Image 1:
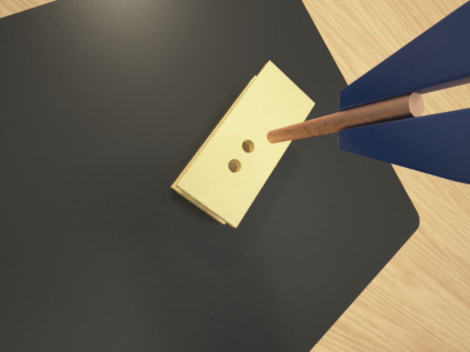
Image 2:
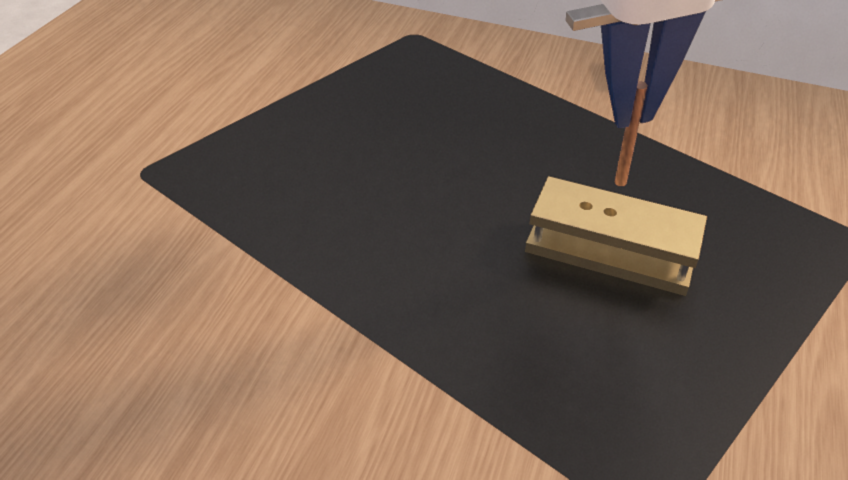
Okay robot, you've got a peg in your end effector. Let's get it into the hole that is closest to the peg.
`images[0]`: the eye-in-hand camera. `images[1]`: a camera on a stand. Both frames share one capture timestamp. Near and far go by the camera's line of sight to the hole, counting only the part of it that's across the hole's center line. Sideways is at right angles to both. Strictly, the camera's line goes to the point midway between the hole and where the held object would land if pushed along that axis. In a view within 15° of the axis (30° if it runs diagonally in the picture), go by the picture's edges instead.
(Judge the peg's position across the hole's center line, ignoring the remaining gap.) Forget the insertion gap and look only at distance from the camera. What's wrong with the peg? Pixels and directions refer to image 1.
Too far from the camera.
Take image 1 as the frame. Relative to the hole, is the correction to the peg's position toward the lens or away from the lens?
Toward the lens
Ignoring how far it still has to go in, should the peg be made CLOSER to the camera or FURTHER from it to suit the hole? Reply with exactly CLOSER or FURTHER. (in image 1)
CLOSER
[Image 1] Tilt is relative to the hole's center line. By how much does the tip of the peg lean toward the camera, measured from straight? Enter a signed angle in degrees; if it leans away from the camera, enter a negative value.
2°
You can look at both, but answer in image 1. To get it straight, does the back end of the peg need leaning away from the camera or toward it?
Toward the camera
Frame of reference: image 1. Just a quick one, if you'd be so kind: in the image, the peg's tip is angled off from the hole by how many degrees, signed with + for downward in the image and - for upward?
-7°
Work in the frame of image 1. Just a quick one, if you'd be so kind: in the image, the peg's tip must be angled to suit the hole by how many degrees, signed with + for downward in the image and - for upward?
+7°
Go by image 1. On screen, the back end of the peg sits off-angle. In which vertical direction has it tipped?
Down
